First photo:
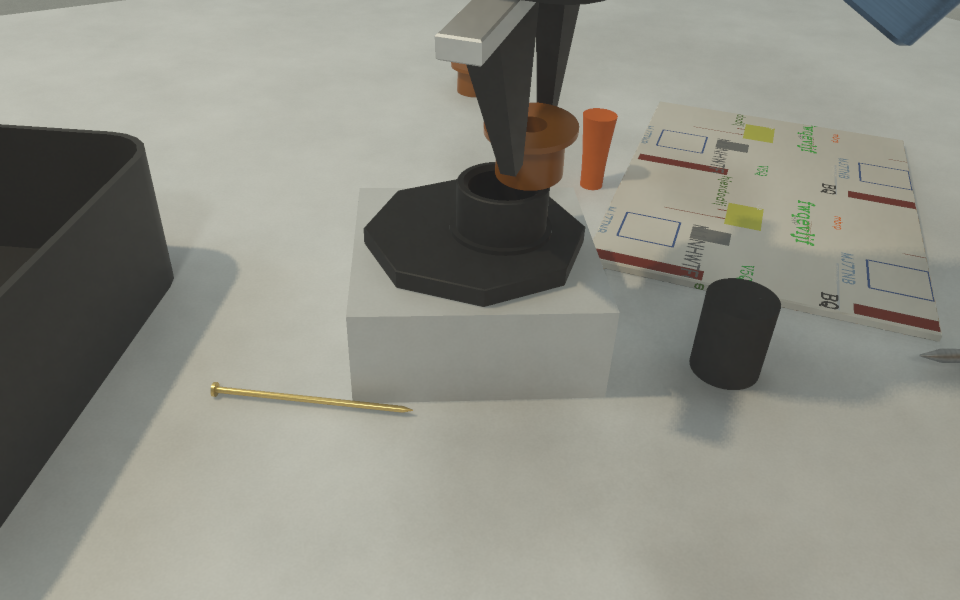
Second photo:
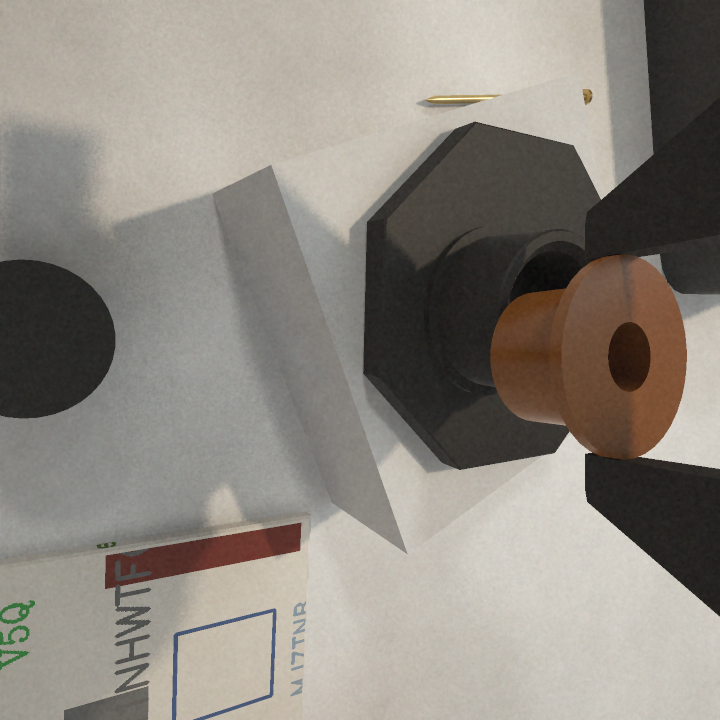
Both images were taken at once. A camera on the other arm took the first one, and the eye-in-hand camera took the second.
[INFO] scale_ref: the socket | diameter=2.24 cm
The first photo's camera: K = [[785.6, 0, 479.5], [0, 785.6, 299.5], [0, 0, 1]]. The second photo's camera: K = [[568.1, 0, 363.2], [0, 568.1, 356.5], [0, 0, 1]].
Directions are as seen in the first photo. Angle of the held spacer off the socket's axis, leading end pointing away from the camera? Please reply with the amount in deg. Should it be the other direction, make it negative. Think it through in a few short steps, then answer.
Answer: If it were straight, the held spacer would be seen about 64° from end-on
It's seen about 59° from end-on
Its tail end leans 64 - 59 = 5° nearer to the camera, so its leading end points further from the camera
Answer: 5
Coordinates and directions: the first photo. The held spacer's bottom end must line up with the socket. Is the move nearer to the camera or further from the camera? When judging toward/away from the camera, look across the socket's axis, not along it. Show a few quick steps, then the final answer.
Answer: The first photo: leading end at (529, 172), socket at (503, 181)
The second photo: leading end at (537, 356), socket at (559, 314)
Let g be the gap along the axis, d the offset away from the first photo's camera, and s the offset to the right in the first photo
s ≈ 7.9 mm
In the first photo it looks 3.5 mm out along the axis: 0.89 g + 0.45 d - 0.01 s = 3.5
In the second photo it looks 7.3 mm across the axis (down is positive): 0.96 d + 0.27 s = 7.3
Solving: g = 1.3 mm, d = 5.4 mm
Answer: Nearer
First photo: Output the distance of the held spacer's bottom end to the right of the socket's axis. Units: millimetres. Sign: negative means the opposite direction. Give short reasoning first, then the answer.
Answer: Leading end at (529, 172), socket at (503, 181)
Gap along the axis ≈ 1.3 mm
Pushed straight in, it lands at (528, 175)
Its miss has a component of 24.8 px to the right
Scale that way ≈ 3.13 px/mm
Offset = 24.8 / 3.13 = 7.9 mm
Answer: 7.9
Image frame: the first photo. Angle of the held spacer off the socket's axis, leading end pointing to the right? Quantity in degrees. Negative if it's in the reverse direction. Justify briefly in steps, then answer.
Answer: Leading end at (529, 172)
10 mm back along its center line: (530, 144)
If it were straight, that would be at (531, 143)
The difference has a component of 1.0 px to the left
At about 3.19 px/mm, that's 1.0 / 3.19 = 0.3 mm
Its tail end leans asin(0.3 / 10) = 2° that way, so its leading end points to the right
Answer: 2
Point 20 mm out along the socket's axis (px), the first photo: (507, 121)
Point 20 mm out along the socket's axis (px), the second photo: (670, 319)
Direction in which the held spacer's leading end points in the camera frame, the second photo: [-0.52, 0.00, 0.85]
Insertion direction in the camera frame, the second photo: [-0.52, -0.10, 0.85]
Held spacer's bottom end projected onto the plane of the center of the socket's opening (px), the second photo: (532, 356)
